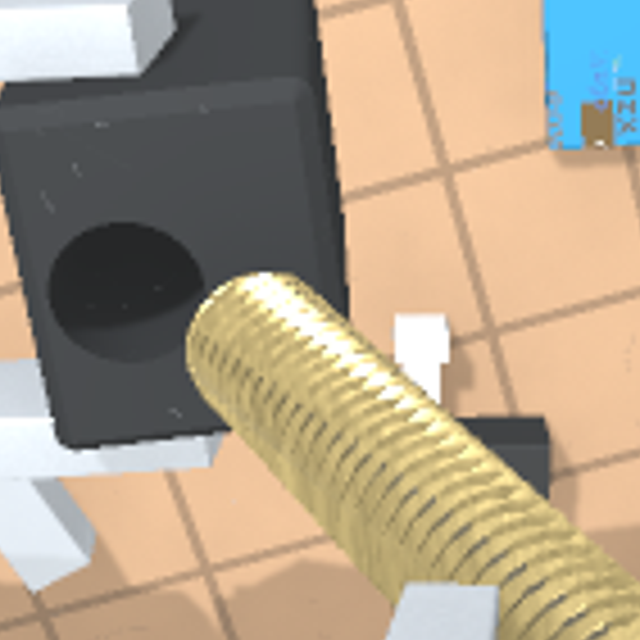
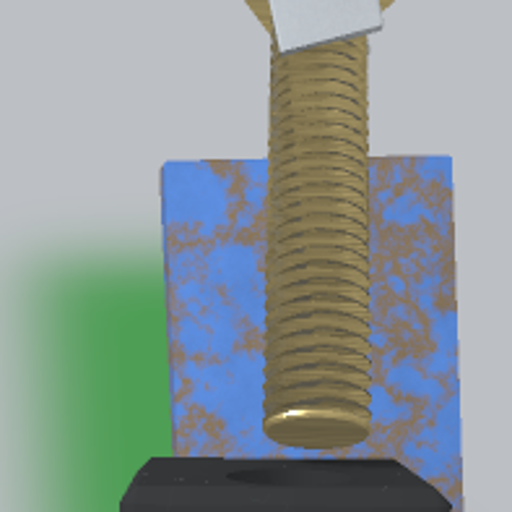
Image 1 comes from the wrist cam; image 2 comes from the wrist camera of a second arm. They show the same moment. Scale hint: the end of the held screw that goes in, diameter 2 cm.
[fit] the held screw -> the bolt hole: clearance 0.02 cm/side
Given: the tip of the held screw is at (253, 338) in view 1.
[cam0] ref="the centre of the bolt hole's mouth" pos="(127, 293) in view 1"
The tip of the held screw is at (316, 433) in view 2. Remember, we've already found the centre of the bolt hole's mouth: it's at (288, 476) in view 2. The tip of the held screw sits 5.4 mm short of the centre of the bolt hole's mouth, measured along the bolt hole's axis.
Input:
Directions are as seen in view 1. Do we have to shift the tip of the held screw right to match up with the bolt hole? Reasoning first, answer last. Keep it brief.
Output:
Leading end at (253, 338), bolt hole at (127, 293)
Gap along the axis ≈ 5.4 mm
Pushed straight in, it lands at (254, 320)
Its miss has a component of 129.8 px right
Scale that way ≈ 7.67 px/mm
Offset = 129.8 / 7.67 = 16.9 mm
Answer: No

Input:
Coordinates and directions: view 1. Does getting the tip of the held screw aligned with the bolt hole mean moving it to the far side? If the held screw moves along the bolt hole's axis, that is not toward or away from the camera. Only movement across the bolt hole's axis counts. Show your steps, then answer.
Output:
View 1: leading end at (253, 338), bolt hole at (127, 293)
View 2: leading end at (316, 433), bolt hole at (288, 476)
Let g be the gap along the axis, d the offset away from view 1's camera, and s the offset to the right in view 1
s ≈ 16.9 mm
In view 1 it looks 2.6 mm out along the axis: 0.42 g + 0.9 d - 0.07 s = 2.6
In view 2 it looks 7.6 mm out along the axis: 0.99 g - 0.03 d + 0.13 s = 7.6
Solving: g = 5.5 mm, d = 1.6 mm
Answer: No

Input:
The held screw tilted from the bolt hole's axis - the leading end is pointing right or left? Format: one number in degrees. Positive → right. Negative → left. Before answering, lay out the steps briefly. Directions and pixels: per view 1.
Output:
Leading end at (253, 338)
50 mm back along its center line: (428, 512)
If it were straight, that would be at (244, 542)
The difference has a component of 180.7 px right
At about 9.2 px/mm, that's 180.7 / 9.2 = 19.6 mm
Its rear end leans asin(19.6 / 50) = 23° that way, so its leading end points left
Answer: -23

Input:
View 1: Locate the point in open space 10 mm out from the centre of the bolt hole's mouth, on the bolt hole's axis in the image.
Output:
(120, 326)

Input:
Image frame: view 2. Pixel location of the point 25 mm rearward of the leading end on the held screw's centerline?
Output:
(317, 304)

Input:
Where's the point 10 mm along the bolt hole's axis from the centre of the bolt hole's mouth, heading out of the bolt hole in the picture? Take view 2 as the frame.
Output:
(289, 414)

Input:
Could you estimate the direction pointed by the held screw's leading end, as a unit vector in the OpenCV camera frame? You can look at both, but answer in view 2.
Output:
[-0.04, 0.93, -0.35]

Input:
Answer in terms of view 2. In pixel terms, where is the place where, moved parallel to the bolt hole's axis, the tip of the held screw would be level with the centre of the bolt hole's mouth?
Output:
(316, 464)
